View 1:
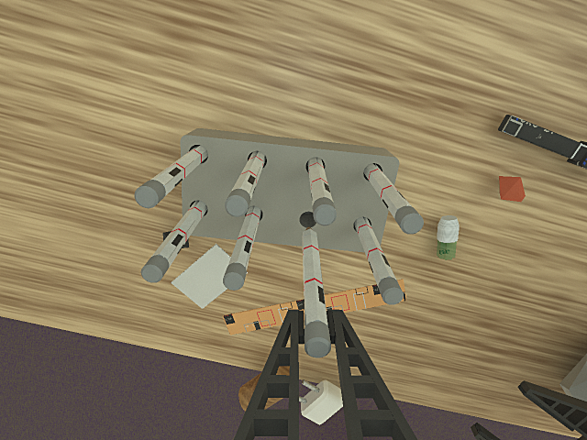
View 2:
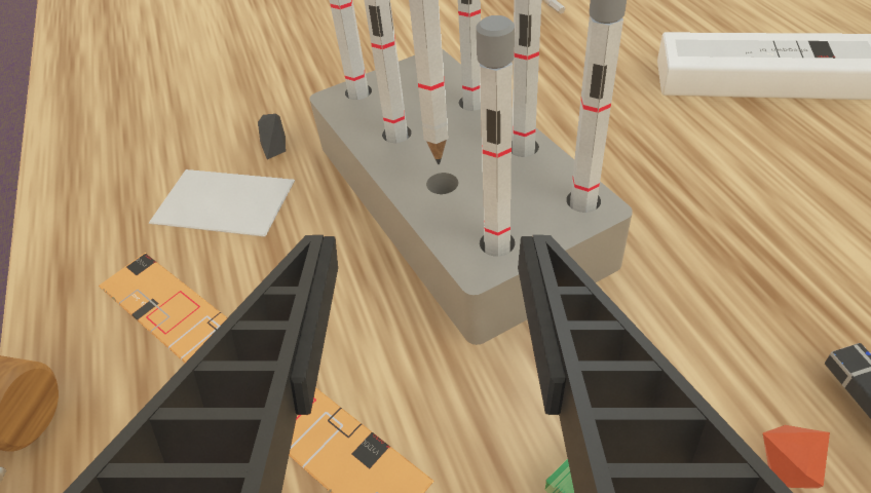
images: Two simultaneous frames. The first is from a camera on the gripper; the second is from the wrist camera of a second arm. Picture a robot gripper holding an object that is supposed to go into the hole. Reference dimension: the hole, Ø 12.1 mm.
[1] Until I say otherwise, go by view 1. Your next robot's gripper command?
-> It's lined up and straight, so guide it straight in.
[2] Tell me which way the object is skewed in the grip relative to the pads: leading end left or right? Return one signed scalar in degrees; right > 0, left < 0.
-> 0
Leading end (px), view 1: [308, 226]
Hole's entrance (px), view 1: [308, 219]
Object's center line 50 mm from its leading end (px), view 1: [311, 267]
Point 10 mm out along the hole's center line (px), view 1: [308, 225]
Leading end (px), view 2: [438, 163]
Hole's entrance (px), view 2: [442, 183]
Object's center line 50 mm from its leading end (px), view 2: [427, 39]
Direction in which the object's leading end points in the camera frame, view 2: [0.08, 0.68, 0.73]
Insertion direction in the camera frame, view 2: [0.08, 0.68, 0.73]
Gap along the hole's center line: 0.0100 m
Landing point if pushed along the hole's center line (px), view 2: [440, 184]
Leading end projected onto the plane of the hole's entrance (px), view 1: [308, 220]
